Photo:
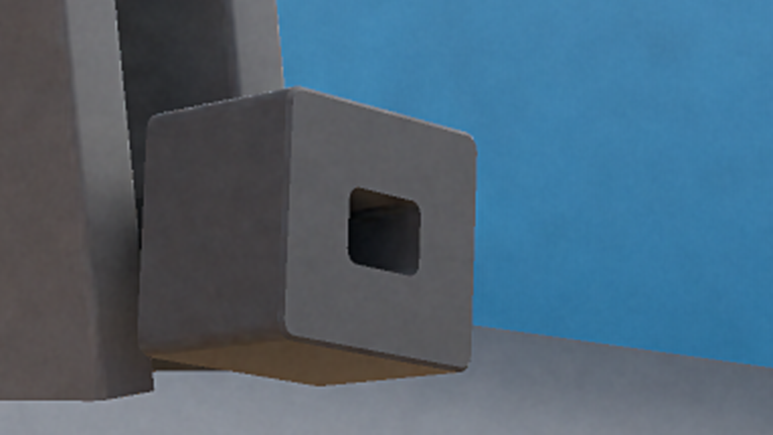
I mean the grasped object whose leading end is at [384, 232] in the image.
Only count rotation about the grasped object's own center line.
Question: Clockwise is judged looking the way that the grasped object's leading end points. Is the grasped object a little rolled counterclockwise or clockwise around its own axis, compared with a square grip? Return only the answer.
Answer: counterclockwise
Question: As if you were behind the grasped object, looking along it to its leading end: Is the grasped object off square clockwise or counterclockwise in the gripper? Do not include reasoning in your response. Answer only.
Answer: counterclockwise
